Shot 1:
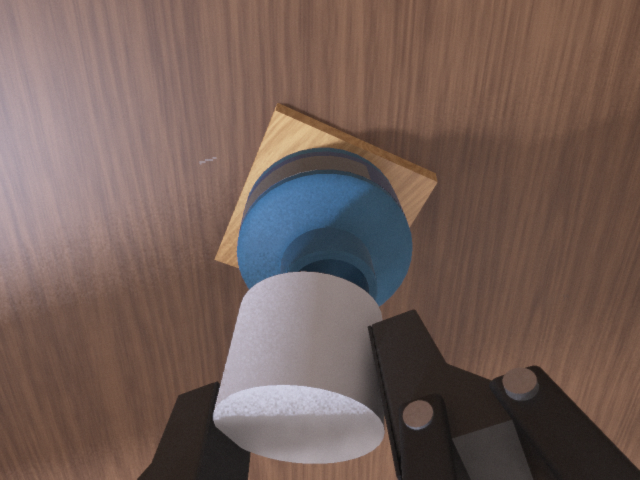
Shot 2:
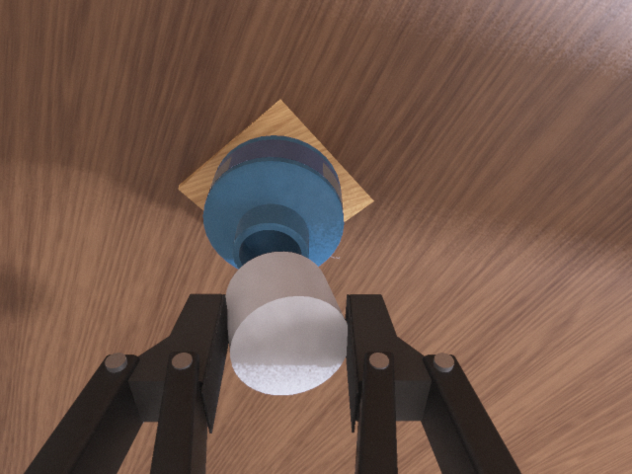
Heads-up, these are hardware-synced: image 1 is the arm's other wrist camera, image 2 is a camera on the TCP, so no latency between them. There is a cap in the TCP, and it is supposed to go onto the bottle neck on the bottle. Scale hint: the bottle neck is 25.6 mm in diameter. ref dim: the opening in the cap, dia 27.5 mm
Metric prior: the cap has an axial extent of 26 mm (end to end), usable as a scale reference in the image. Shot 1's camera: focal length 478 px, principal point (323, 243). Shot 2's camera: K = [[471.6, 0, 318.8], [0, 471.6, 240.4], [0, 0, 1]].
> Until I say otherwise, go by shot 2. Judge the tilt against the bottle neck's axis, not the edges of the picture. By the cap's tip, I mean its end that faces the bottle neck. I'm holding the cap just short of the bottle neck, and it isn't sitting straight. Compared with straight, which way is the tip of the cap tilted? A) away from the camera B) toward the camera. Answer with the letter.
A

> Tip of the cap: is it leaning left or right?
Left.

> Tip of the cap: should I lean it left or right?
Right.

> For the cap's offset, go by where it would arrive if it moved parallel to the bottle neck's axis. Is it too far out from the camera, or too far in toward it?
Too far out from the camera, 5 mm.

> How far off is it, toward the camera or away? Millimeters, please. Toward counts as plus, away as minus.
-5 mm

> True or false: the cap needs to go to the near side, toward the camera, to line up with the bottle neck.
True

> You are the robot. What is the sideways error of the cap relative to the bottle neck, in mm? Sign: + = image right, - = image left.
+4 mm

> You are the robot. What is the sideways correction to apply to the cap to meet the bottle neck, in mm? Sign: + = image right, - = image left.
-4 mm

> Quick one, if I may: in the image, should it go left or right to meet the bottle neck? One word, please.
left
